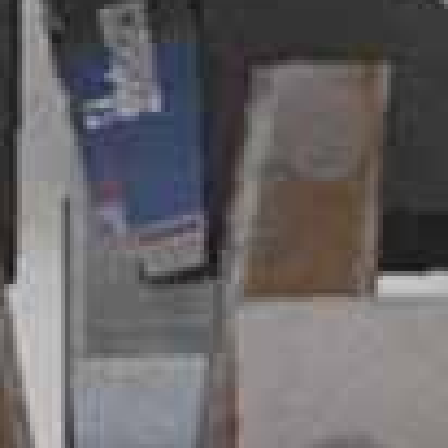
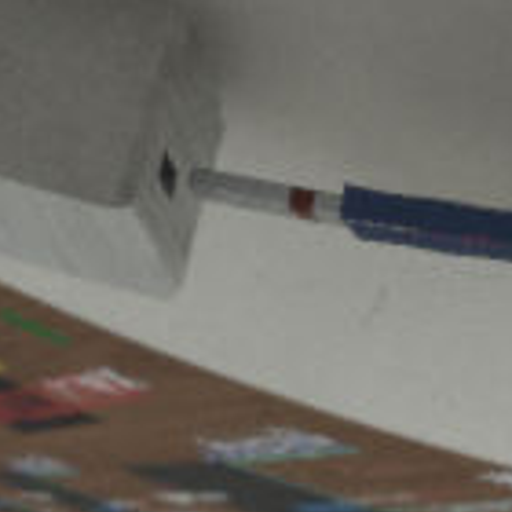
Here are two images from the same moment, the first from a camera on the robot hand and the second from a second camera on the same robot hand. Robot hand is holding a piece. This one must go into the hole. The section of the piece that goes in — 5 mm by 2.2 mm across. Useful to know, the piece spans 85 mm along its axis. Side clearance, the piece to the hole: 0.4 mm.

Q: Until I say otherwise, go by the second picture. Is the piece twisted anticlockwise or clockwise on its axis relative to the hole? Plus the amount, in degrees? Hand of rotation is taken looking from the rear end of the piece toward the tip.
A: 11 degrees anticlockwise
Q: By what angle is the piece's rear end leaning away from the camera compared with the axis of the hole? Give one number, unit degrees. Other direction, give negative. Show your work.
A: If it were straight, the piece would be seen about 74° from end-on
It's seen about 70° from end-on
Its rear end leans 74 - 70 = 4° nearer to the camera, so its tip points further from the camera
Answer: -4
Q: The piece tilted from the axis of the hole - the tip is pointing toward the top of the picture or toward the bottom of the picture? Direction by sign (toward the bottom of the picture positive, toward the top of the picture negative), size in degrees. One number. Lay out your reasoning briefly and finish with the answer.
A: Tip at [196, 183]
20 mm back along its center line: [399, 220]
If it were straight, that would be at [401, 226]
The difference has a component of 5.7 px toward the top of the picture
At about 10.89 px/mm, that's 5.7 / 10.89 = 0.5 mm
Its rear end leans asin(0.5 / 20) = 1° that way, so its tip points toward the bottom of the picture
Answer: 1
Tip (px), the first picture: [173, 256]
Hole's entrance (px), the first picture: [174, 264]
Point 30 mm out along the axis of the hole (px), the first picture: [182, 146]
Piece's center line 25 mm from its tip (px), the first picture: [154, 160]
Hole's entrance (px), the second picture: [168, 174]
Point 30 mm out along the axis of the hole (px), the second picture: [476, 239]
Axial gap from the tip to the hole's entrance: 2.9 mm
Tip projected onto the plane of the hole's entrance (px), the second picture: [167, 176]
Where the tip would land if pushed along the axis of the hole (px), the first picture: [172, 266]
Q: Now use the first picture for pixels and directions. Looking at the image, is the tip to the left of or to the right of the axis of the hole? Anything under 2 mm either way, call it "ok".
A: ok
